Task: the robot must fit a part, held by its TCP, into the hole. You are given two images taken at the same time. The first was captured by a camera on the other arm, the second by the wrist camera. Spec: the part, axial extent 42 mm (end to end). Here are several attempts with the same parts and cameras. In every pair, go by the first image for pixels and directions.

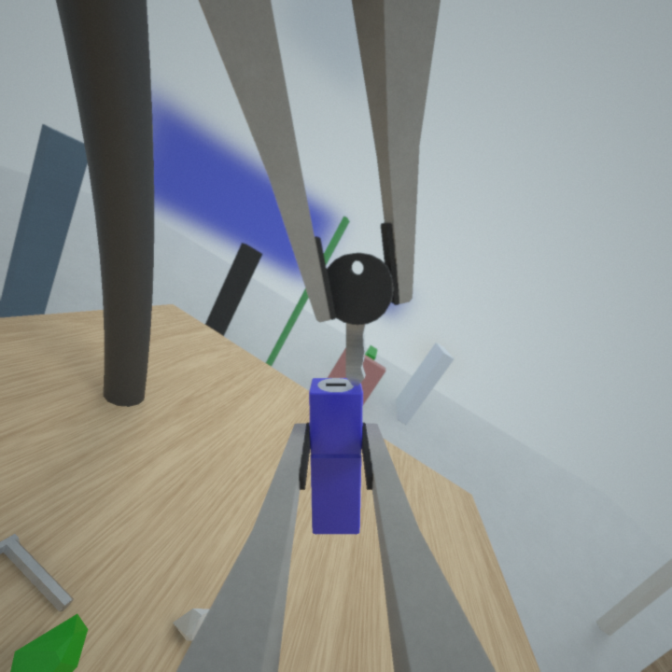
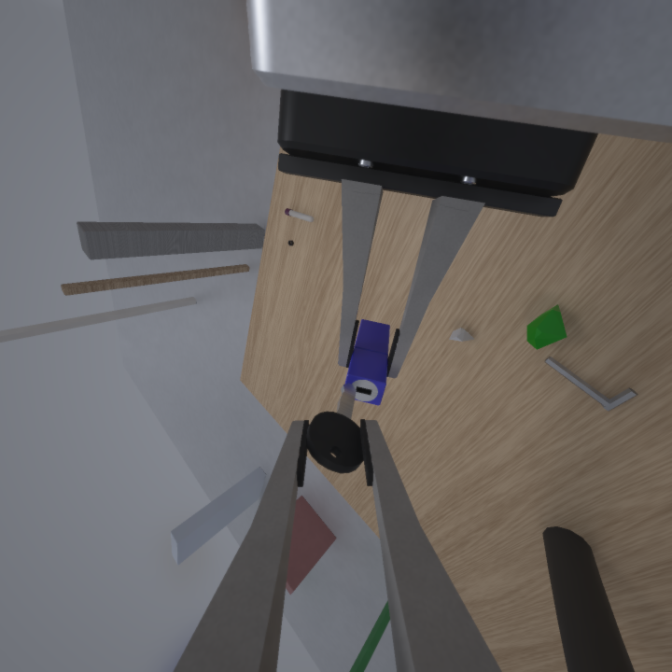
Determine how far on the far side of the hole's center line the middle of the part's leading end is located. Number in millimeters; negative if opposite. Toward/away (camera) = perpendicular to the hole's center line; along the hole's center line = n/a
-1.4
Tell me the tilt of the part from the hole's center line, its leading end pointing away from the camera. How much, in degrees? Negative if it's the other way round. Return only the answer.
4
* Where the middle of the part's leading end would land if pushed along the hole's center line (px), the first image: (355, 386)
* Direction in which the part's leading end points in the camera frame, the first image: [0.01, 0.96, 0.29]

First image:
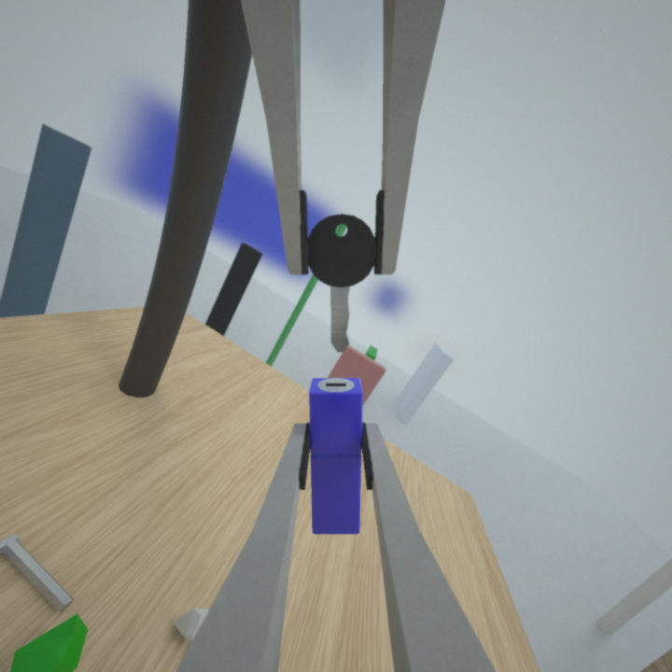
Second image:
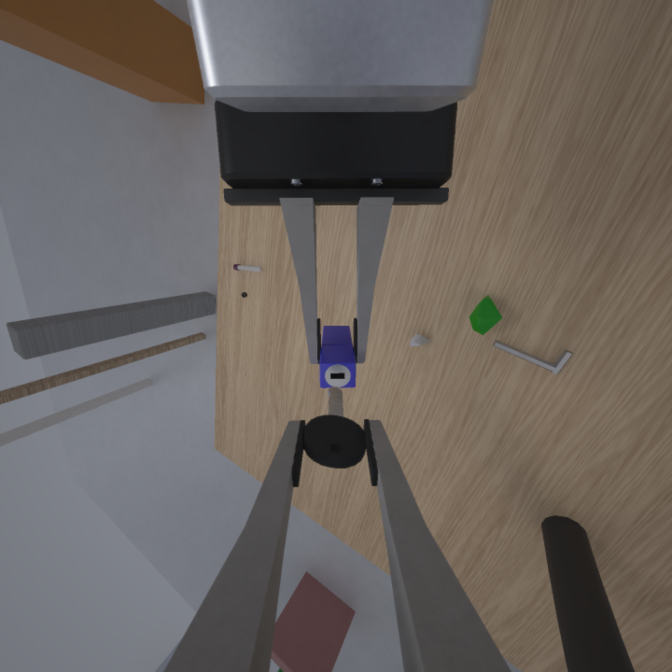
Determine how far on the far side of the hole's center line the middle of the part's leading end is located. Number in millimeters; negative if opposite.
0.0
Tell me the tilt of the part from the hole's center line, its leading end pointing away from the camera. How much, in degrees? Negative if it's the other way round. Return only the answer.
0
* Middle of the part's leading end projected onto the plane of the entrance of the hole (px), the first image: (340, 384)
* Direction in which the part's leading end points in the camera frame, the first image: [0.00, 0.98, 0.22]

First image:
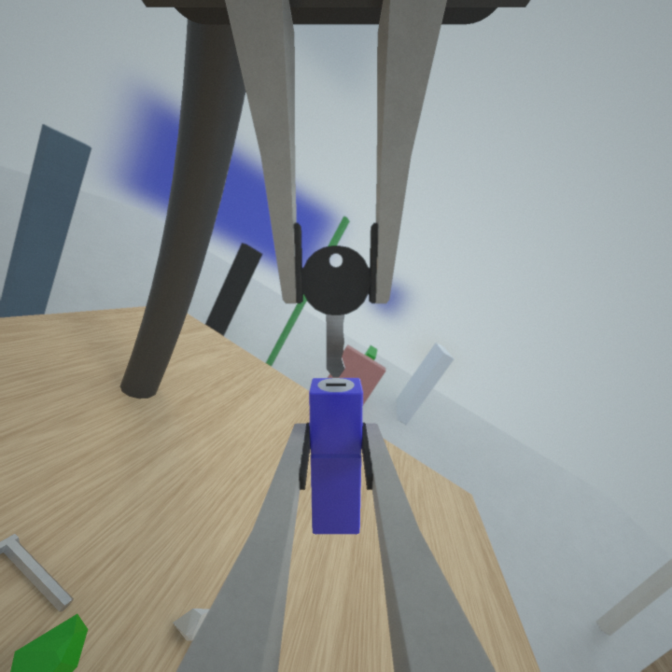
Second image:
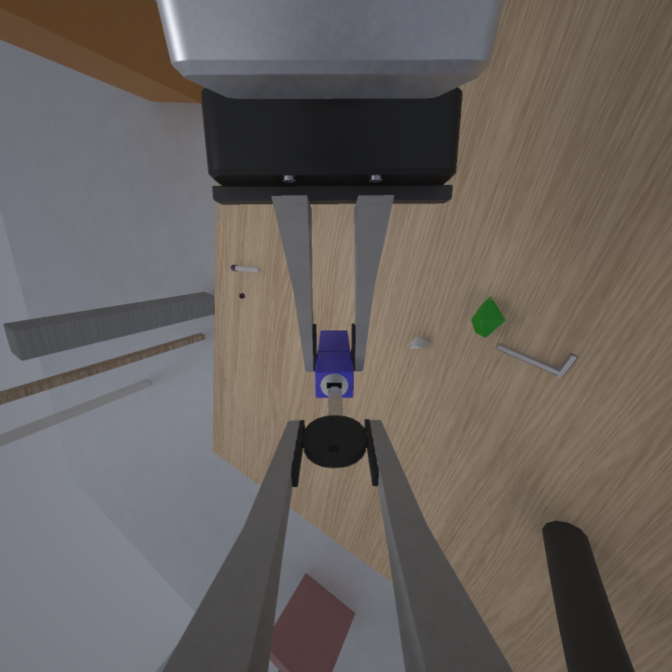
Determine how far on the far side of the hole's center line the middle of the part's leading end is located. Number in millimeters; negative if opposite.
0.0
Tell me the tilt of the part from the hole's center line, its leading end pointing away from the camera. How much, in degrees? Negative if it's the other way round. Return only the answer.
0
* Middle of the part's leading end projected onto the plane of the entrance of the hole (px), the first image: (336, 384)
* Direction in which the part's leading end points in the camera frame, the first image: [0.00, 0.98, 0.22]

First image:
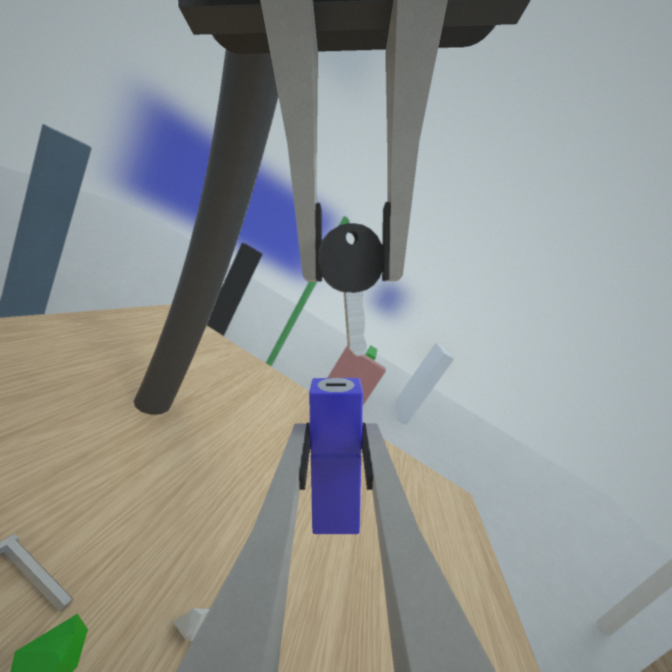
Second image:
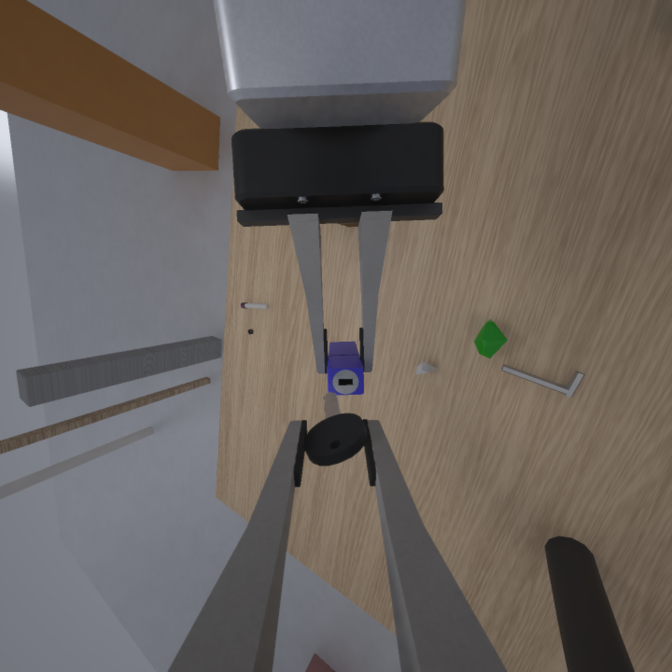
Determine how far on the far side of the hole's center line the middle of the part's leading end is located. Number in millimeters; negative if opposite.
2.4
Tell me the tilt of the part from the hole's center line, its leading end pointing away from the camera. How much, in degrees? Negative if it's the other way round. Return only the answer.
-2
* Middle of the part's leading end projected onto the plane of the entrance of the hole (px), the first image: (357, 382)
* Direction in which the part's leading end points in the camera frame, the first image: [0.08, 0.98, 0.18]

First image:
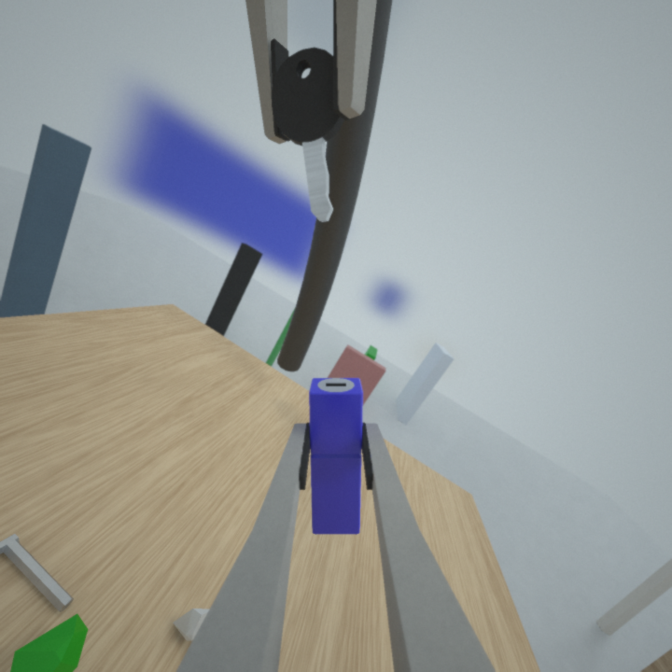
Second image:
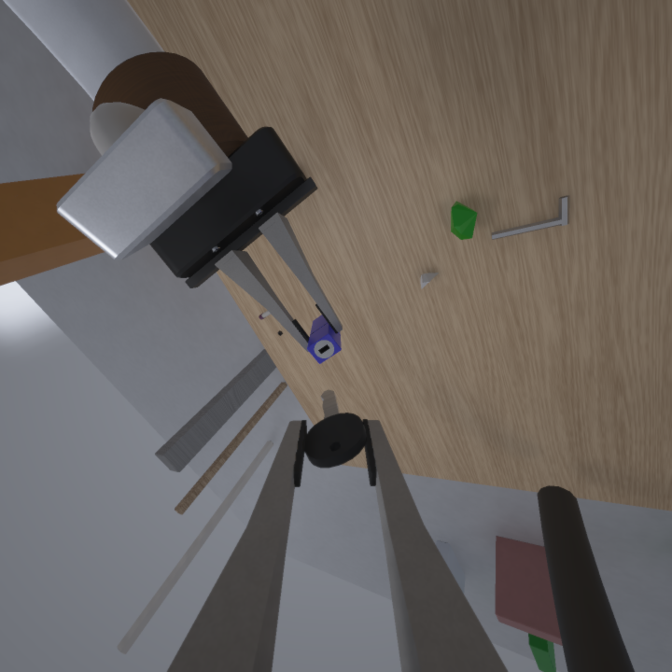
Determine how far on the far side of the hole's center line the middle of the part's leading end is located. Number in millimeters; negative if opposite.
0.3
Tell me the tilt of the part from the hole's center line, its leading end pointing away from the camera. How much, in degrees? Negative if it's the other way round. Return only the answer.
0
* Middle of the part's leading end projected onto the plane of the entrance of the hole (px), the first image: (325, 384)
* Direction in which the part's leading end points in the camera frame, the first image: [0.12, 0.97, 0.22]

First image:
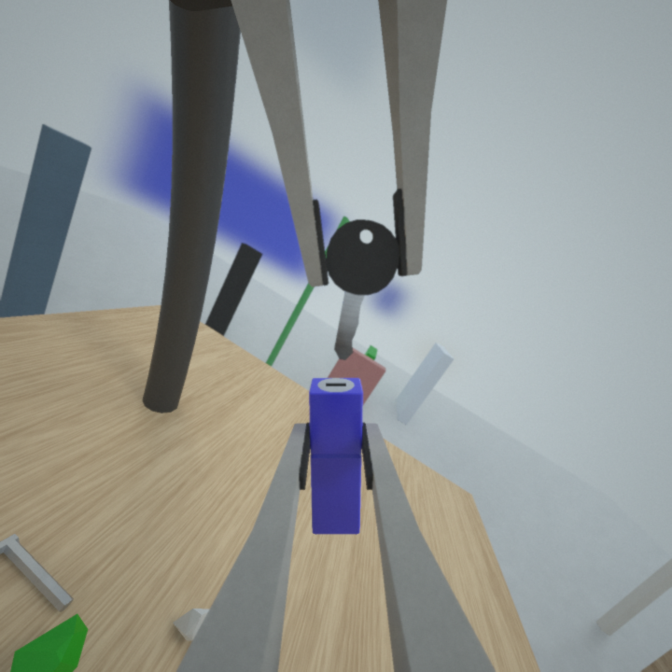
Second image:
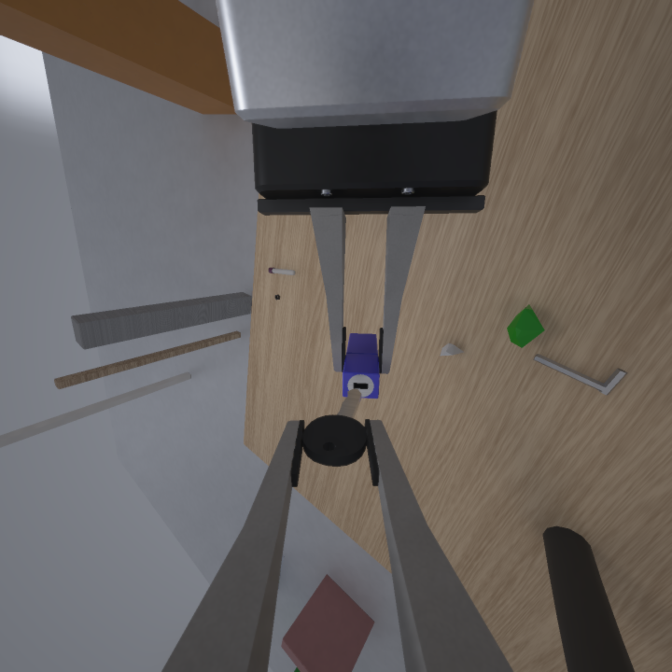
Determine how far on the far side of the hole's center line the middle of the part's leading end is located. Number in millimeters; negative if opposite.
-3.0
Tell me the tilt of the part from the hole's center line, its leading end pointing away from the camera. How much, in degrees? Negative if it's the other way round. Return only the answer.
1
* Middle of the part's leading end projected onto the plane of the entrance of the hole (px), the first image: (342, 388)
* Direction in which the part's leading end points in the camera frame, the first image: [-0.18, 0.96, 0.23]
